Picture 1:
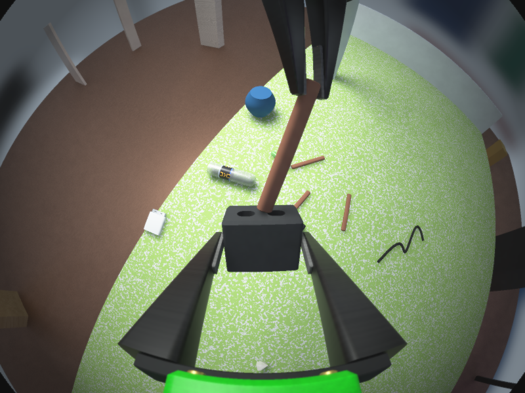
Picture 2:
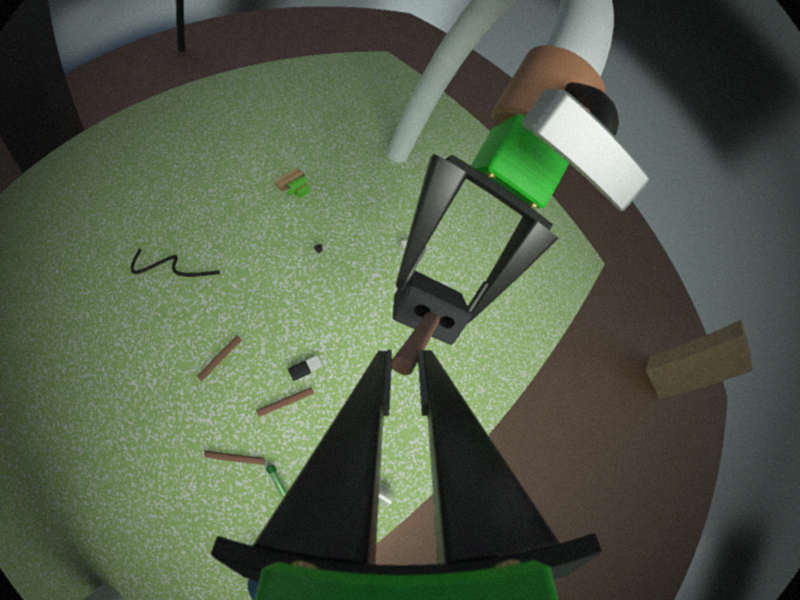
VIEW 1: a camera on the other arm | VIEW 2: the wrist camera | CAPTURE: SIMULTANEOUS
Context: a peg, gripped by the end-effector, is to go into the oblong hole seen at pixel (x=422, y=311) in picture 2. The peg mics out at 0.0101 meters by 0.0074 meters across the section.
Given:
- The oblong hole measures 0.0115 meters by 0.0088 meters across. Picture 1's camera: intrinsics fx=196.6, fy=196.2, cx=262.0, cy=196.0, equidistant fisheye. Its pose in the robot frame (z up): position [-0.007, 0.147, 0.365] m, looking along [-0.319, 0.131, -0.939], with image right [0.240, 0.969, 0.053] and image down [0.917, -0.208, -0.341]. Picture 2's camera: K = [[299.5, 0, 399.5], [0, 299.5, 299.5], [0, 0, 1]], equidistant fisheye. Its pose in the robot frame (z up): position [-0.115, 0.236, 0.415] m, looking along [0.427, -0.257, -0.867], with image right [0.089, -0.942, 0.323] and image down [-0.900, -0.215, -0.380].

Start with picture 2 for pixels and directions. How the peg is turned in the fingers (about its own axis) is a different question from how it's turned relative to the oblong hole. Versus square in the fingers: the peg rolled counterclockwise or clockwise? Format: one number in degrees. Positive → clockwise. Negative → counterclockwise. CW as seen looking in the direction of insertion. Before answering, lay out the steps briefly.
Across its leading end, its midline runs from [426, 315] to [438, 320]
Square in the fingers, that would run from [426, 317] to [438, 318]
So it's rolled about 23° clockwise
Answer: 23
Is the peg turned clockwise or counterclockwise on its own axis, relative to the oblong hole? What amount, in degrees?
6° counterclockwise
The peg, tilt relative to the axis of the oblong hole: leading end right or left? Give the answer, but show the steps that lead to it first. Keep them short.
Leading end at [432, 318]
50 mm back along its center line: [417, 341]
If it were straight, that would be at [440, 363]
The difference has a component of 19.4 px left
At about 1.94 px/mm, that's 19.4 / 1.94 = 10.0 mm
Its rear end leans asin(10.0 / 50) = 12° that way, so its leading end points right
Answer: Right
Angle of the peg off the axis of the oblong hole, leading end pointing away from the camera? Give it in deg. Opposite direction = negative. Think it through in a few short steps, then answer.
Leading end at [432, 318]
50 mm back along its center line: [417, 341]
If it were straight, that would be at [440, 363]
The difference has a component of 21.4 px toward the camera
At about 1.58 px/mm, that's 21.4 / 1.58 = 13.5 mm
Its rear end leans asin(13.5 / 50) = 16° that way, so its leading end points away from the camera
Answer: 16
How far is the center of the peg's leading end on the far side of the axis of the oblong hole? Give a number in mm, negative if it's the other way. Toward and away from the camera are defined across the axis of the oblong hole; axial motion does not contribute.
5.3
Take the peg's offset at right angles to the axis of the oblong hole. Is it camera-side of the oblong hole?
No.
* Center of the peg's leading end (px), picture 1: [264, 209]
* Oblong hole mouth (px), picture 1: [276, 213]
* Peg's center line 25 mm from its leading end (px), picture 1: [277, 174]
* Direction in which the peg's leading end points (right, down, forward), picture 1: [-0.32, 0.87, 0.38]
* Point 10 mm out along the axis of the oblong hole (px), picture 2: [423, 318]
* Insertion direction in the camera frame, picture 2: [0.01, -0.42, 0.91]
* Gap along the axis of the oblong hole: 2.0 mm
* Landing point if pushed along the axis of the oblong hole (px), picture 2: [432, 316]
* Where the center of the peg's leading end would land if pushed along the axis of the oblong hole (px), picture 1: [264, 212]
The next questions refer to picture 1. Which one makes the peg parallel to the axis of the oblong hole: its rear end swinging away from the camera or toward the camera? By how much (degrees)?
4° away
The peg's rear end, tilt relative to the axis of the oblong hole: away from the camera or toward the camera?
Toward
